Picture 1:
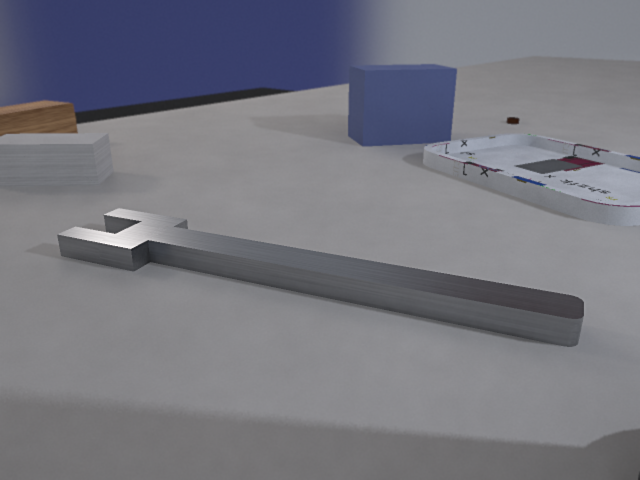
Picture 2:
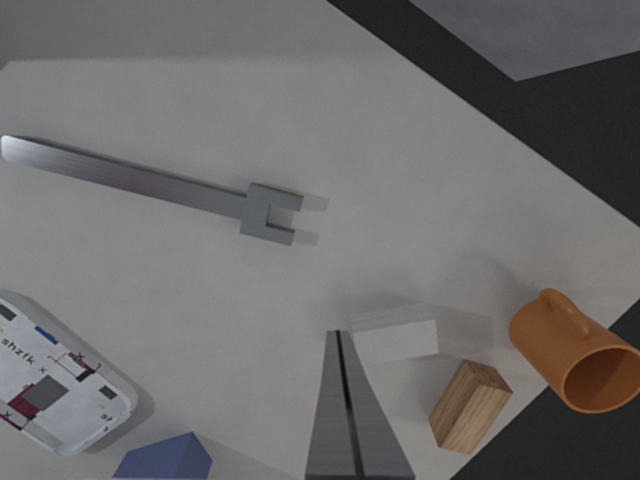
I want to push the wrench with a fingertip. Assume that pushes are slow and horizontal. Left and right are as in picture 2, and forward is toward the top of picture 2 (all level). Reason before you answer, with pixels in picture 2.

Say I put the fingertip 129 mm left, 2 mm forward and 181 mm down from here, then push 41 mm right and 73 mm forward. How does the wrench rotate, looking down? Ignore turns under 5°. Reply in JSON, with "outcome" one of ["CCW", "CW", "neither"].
Center of mass: (172, 188)
Path: (196, 224) to (231, 146)
Looking along the push, its line passes 32 mm right of the center of mass.
Pushing on the right turns it counterclockwise.
Answer: {"outcome": "CCW"}
